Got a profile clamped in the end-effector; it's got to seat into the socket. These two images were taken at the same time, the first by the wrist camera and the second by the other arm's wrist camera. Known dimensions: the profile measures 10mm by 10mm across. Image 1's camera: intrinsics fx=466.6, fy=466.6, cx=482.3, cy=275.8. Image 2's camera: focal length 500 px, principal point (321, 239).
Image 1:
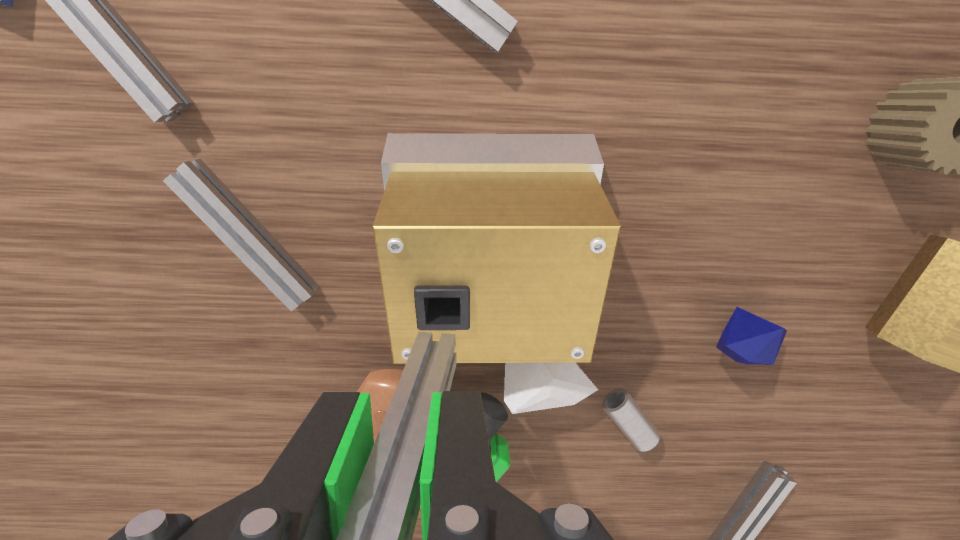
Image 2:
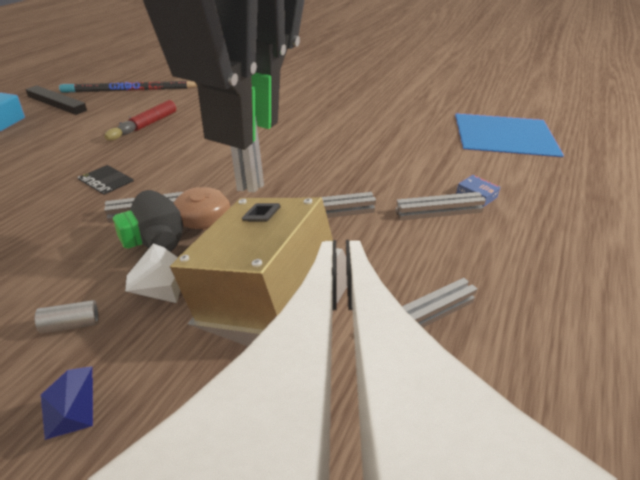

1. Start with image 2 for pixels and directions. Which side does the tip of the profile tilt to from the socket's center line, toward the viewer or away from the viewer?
Toward

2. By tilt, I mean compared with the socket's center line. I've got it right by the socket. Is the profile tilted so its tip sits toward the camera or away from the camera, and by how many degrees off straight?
Tip toward the camera, 2°

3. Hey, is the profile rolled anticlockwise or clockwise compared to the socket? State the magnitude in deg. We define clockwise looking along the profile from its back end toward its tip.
2° anticlockwise

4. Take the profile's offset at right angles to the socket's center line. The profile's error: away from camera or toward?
Away from the camera.

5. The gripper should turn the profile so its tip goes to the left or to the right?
So the tip goes to the right.
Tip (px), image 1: (437, 347)
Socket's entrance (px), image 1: (442, 311)
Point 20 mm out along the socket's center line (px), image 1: (438, 362)
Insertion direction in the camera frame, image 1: [-0.02, -0.60, 0.80]
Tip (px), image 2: (250, 188)
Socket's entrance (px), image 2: (260, 210)
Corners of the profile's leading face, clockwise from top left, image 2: (237, 190), (247, 183), (264, 185), (254, 192)
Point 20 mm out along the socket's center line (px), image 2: (249, 175)
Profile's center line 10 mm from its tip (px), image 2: (248, 169)
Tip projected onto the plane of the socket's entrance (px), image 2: (257, 209)
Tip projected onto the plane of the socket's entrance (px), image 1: (440, 316)

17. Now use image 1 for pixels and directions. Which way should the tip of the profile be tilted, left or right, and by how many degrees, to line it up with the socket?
Left, 9 degrees
